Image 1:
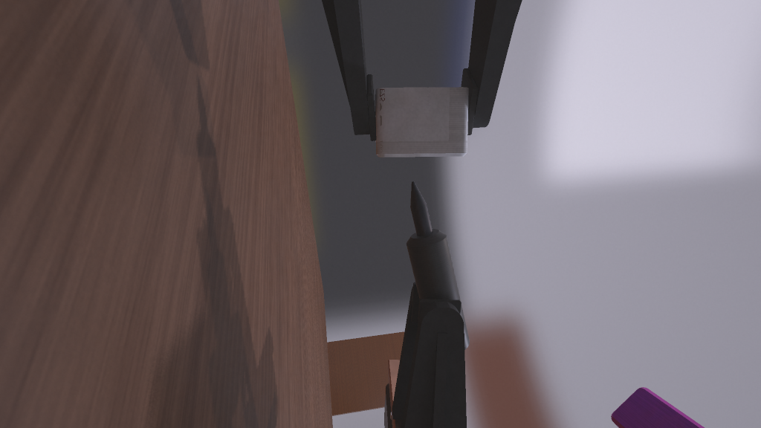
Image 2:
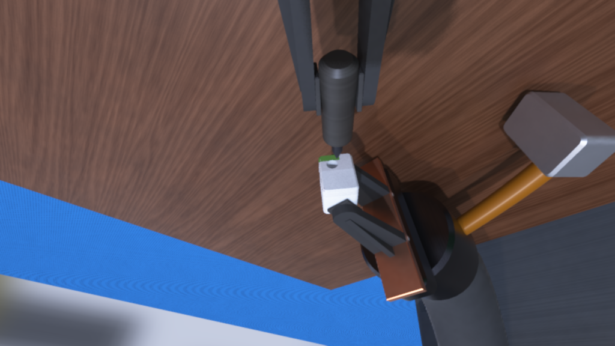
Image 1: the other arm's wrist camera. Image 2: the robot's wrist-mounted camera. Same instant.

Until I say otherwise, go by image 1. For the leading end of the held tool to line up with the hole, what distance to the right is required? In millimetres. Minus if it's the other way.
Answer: -4
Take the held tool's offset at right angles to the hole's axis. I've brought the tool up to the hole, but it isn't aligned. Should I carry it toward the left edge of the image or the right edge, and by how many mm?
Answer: The left edge, 4 mm
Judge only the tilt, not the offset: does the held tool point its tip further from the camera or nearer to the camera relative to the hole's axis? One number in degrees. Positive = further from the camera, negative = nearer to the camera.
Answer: -2.6
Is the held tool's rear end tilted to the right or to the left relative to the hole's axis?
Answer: Right
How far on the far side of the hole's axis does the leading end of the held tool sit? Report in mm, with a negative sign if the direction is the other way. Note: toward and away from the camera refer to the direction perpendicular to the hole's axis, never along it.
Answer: -2
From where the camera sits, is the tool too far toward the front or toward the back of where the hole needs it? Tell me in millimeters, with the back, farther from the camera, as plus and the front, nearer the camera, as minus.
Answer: -2 mm
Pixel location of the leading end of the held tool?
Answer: [412, 181]
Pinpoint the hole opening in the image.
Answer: [401, 157]
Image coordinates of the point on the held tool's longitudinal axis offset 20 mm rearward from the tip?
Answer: [426, 240]
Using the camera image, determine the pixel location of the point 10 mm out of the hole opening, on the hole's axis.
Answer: [401, 188]
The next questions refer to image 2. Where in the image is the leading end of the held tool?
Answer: [337, 158]
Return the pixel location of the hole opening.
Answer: [332, 164]
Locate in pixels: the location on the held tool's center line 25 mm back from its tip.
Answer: [337, 127]
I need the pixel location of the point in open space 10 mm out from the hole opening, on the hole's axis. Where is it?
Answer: [331, 150]
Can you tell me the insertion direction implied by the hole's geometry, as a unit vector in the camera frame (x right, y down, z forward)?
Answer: [0.08, 0.67, 0.74]
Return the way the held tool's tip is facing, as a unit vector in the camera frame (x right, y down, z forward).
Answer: [0.08, 0.48, 0.87]
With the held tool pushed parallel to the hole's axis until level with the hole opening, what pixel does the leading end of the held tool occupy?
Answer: [337, 168]
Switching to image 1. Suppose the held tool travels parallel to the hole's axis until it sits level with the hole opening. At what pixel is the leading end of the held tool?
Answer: [412, 156]
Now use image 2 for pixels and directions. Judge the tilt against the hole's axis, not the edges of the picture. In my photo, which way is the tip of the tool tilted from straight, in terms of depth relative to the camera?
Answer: Away from the camera
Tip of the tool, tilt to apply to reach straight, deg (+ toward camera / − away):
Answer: 13.4°
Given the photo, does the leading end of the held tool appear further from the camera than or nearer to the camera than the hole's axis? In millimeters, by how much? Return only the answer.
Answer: 3 mm nearer
